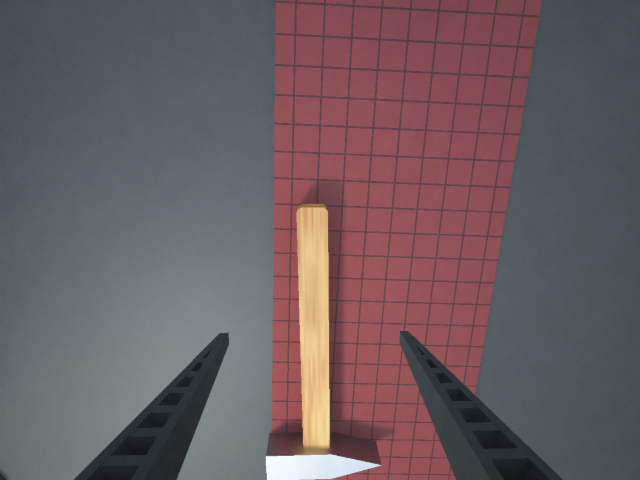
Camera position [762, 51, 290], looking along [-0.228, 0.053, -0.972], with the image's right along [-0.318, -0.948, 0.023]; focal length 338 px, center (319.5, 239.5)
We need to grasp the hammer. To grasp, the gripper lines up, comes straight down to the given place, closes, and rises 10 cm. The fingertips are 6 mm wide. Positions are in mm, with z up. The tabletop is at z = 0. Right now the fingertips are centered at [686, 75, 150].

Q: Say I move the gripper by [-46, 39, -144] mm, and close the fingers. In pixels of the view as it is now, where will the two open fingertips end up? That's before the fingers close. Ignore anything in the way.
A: [245, 312] and [331, 311]

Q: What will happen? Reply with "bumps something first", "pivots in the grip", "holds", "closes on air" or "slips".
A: pivots in the grip

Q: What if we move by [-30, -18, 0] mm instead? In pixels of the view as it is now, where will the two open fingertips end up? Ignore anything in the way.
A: [288, 381] and [452, 378]

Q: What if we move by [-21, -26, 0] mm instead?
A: [297, 361] and [464, 358]

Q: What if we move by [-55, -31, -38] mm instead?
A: [326, 368] and [456, 366]

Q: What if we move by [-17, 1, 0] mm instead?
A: [240, 369] and [407, 367]

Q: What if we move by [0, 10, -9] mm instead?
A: [213, 335] and [375, 333]

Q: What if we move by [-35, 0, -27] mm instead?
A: [264, 366] and [404, 365]

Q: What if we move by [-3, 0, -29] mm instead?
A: [243, 315] and [387, 314]

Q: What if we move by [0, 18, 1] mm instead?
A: [190, 351] and [361, 349]
